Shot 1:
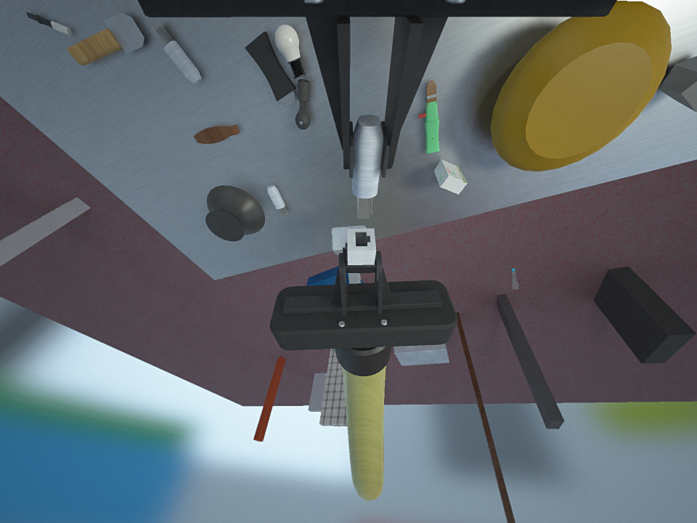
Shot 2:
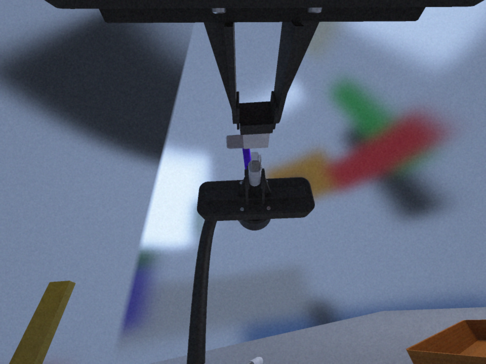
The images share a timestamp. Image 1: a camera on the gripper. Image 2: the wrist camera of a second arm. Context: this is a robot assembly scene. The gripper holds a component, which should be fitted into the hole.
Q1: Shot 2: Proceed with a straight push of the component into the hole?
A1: Yes. It's lined up and straight, so guide it straight in.
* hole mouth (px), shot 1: (361, 239)
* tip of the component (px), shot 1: (363, 211)
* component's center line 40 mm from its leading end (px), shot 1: (367, 142)
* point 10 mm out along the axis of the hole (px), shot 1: (362, 228)
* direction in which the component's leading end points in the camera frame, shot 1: [0.00, 0.59, 0.81]
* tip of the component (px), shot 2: (254, 156)
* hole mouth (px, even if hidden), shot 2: (255, 138)
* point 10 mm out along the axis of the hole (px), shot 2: (255, 147)
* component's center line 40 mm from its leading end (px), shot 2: (254, 178)
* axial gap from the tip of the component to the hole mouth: 23.5 mm
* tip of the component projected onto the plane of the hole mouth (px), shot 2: (255, 138)
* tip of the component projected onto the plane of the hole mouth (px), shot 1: (361, 239)
